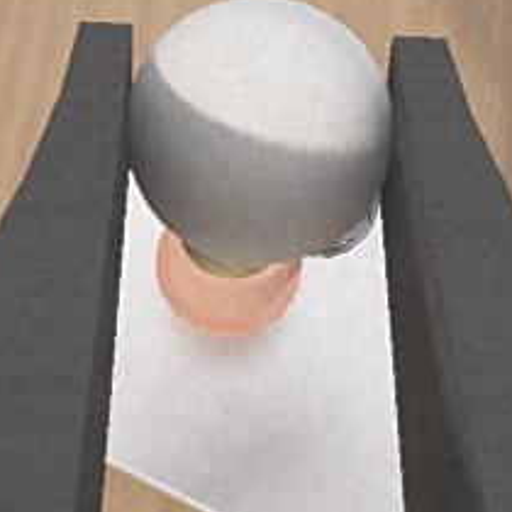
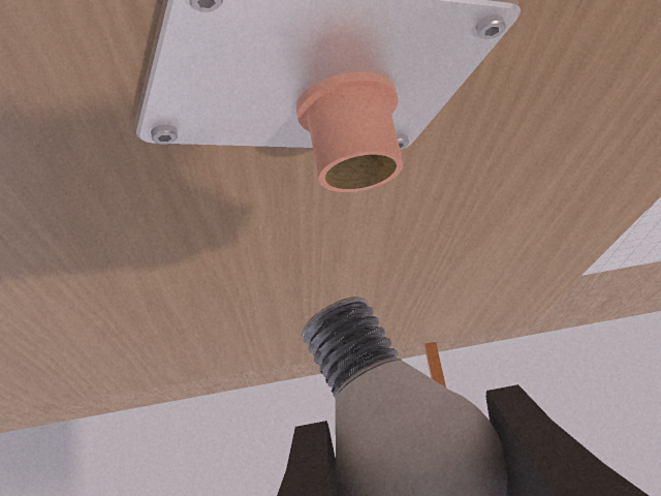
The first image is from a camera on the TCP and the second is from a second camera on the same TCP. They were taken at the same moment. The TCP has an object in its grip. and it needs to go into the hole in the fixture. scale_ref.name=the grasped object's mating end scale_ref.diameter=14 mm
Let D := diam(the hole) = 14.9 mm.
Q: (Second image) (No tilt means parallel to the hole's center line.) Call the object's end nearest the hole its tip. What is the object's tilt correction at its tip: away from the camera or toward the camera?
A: The tip needs 6° toward the camera.
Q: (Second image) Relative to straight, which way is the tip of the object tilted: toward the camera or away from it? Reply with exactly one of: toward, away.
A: away
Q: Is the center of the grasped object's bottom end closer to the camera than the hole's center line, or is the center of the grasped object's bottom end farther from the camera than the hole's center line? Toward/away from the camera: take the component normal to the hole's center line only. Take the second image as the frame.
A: Closer
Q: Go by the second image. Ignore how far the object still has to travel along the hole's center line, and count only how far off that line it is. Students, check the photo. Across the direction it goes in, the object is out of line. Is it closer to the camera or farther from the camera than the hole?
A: Closer
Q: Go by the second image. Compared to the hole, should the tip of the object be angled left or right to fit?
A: Right.
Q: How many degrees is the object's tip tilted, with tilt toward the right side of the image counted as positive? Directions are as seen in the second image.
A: -18°
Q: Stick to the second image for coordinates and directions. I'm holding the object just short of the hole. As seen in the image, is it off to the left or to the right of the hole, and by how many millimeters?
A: To the left, 10.4 mm
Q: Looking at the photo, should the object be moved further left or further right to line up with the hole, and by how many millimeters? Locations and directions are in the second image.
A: Further right, 10.4 mm
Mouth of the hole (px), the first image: (232, 228)
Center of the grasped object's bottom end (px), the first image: (326, 203)
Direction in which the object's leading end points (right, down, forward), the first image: [0.27, 0.23, 0.94]
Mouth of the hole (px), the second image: (360, 172)
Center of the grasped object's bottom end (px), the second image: (334, 317)
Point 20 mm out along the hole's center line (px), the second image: (379, 262)
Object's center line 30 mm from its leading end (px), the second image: (417, 466)
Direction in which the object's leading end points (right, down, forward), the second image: [-0.46, -0.77, 0.44]
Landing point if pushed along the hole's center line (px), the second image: (306, 165)
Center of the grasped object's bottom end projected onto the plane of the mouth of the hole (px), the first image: (306, 282)
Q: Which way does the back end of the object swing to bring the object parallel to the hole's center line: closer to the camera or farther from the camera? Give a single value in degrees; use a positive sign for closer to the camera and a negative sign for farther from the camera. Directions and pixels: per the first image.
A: -9
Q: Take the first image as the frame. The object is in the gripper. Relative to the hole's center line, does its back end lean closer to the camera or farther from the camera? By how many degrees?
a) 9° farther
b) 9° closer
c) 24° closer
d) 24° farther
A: b
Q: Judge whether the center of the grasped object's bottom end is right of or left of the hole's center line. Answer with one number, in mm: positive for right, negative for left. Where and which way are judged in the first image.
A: 11.4
